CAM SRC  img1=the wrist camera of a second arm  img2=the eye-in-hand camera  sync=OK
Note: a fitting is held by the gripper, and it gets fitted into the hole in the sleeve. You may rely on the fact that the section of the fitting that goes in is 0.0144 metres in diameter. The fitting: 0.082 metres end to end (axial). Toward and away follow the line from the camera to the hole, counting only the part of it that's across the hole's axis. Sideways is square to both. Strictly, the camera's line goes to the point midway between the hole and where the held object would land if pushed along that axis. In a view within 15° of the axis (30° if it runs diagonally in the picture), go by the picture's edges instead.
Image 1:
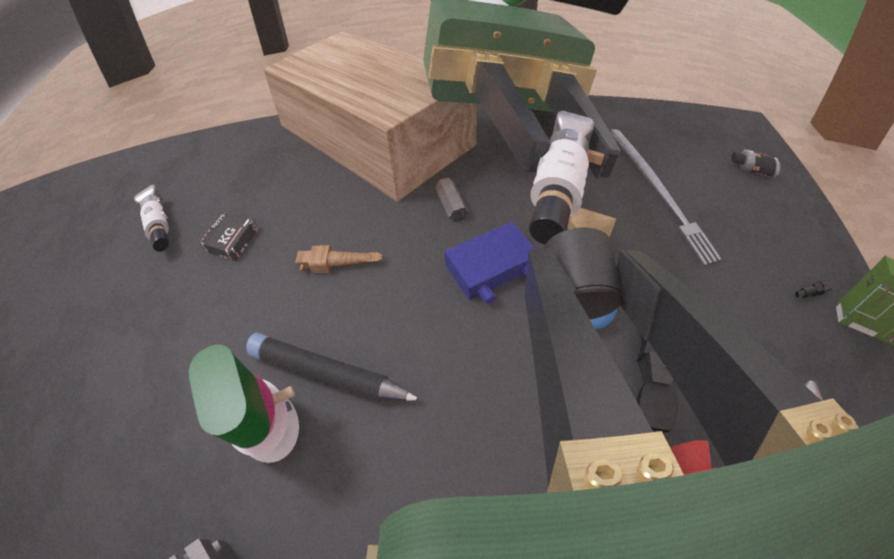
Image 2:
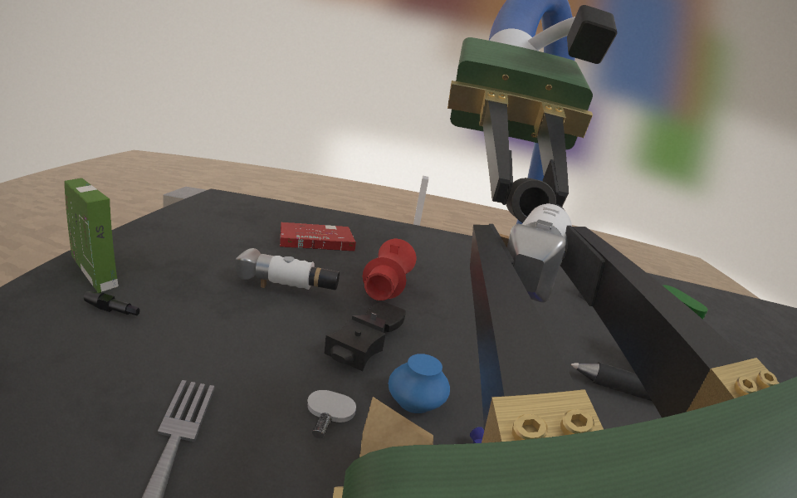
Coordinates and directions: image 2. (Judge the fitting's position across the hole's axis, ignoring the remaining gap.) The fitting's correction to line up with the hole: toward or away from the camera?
Toward

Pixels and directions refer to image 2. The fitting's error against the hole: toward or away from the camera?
Away

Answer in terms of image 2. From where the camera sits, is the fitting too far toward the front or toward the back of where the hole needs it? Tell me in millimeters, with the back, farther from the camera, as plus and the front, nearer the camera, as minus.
+10.1 mm

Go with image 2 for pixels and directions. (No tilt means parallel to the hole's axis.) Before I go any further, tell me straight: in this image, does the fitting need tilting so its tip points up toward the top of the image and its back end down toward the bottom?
No

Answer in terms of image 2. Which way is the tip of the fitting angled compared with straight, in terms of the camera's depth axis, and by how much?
Away from the camera, 17.3°

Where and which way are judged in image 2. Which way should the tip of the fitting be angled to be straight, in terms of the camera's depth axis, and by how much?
Toward the camera, 17.3°

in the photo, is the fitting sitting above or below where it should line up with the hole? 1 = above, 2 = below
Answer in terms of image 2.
2

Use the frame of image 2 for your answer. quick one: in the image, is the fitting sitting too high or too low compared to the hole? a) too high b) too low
b

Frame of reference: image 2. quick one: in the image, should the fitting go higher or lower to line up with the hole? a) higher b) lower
a
